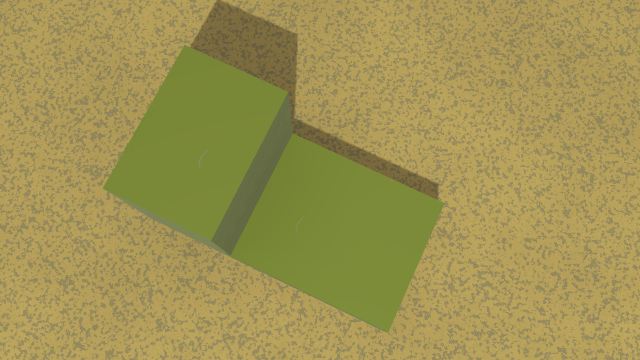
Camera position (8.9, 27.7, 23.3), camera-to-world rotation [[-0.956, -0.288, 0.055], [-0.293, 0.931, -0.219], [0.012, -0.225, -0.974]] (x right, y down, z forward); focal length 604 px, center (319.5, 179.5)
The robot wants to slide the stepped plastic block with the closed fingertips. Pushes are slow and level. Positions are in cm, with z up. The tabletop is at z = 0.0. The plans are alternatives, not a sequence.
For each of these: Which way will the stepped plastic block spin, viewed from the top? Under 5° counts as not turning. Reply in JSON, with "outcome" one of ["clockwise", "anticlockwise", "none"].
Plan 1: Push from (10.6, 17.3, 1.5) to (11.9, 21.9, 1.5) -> {"outcome": "none"}
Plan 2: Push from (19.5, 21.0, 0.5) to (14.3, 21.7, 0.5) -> {"outcome": "clockwise"}
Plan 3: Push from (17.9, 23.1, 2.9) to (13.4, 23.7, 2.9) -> {"outcome": "none"}
